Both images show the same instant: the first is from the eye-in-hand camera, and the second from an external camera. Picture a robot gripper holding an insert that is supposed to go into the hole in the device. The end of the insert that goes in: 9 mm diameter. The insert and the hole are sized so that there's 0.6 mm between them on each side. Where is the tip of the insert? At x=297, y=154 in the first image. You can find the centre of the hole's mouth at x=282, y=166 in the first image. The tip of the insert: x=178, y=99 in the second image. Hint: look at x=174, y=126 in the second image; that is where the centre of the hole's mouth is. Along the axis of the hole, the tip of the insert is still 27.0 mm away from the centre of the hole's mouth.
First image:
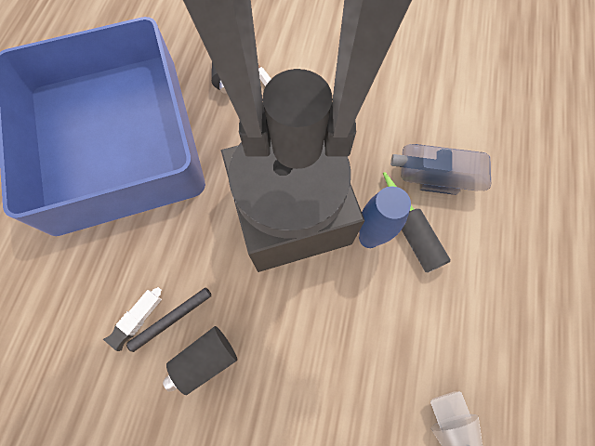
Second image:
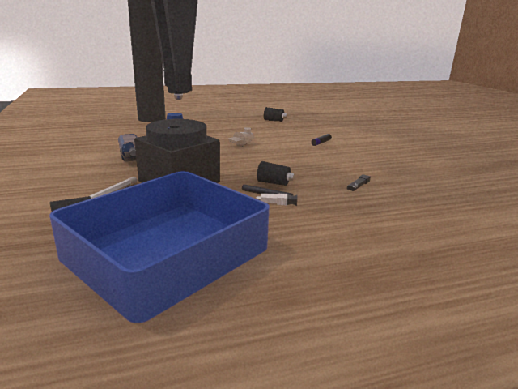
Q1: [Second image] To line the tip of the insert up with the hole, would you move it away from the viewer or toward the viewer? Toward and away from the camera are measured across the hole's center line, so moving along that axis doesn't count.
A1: toward

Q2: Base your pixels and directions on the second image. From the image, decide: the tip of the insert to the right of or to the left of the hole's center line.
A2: right

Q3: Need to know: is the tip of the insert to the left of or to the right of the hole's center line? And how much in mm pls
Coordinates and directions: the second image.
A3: right, 5.2 mm

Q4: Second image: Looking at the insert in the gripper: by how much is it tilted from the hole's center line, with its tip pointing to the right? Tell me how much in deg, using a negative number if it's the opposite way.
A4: 0
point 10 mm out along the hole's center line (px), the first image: x=282, y=157
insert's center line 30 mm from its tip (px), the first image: x=297, y=114
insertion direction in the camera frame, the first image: [0.00, 0.32, 0.95]
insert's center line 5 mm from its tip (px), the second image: x=178, y=94
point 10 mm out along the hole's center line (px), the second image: x=174, y=117
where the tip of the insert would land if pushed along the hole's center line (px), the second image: x=179, y=124
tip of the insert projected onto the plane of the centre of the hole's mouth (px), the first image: x=297, y=180
